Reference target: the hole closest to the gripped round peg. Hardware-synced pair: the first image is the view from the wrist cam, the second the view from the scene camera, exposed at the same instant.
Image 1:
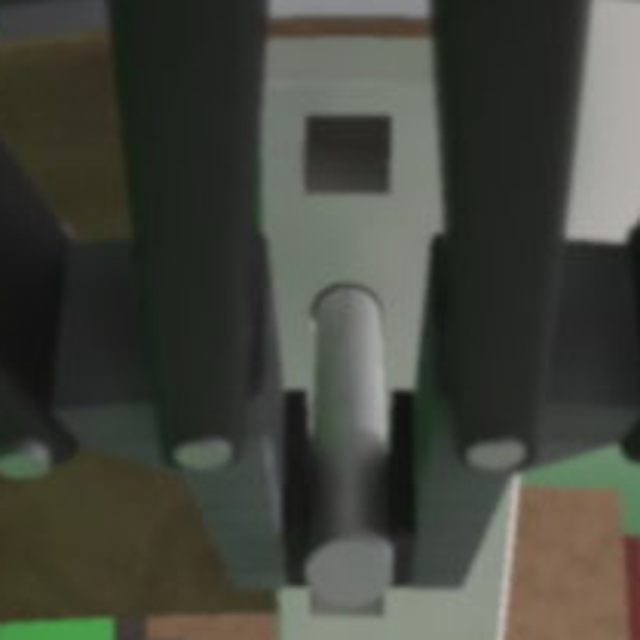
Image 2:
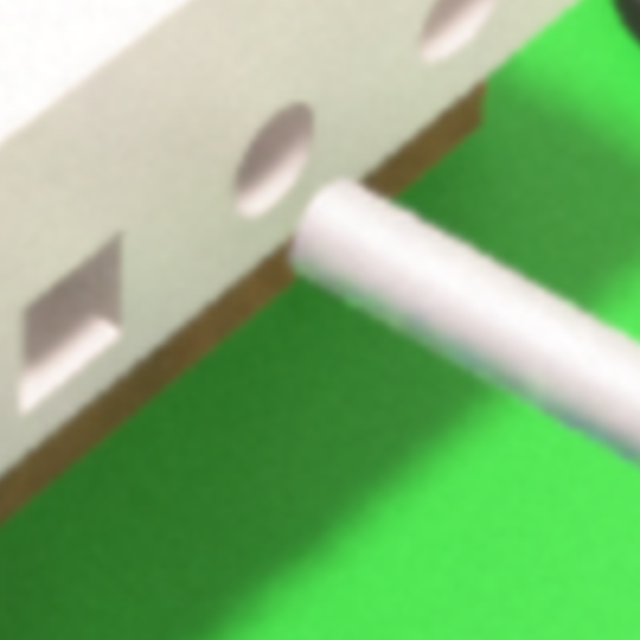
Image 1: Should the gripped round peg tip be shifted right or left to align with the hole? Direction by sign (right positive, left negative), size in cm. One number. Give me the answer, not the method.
0.0

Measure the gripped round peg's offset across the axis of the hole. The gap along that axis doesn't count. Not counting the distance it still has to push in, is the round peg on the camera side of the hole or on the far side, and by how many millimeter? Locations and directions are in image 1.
On the camera side, 4 mm.

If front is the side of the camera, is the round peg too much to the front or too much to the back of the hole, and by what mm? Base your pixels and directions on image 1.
Too much to the front, 4 mm.

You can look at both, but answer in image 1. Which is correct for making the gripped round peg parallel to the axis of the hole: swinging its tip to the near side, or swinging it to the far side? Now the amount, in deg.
2 deg to the far side
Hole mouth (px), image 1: (346, 315)
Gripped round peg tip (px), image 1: (347, 314)
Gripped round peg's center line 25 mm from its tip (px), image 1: (348, 396)
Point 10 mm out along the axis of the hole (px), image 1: (346, 341)
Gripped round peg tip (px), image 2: (323, 226)
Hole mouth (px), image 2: (274, 158)
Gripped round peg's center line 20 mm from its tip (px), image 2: (521, 339)
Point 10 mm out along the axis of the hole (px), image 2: (366, 215)
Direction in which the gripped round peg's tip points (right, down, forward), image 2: [-0.75, -0.42, 0.51]
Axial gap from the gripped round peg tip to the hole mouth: 0.8 cm
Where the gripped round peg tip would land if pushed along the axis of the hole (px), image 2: (247, 178)
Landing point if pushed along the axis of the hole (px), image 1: (347, 293)
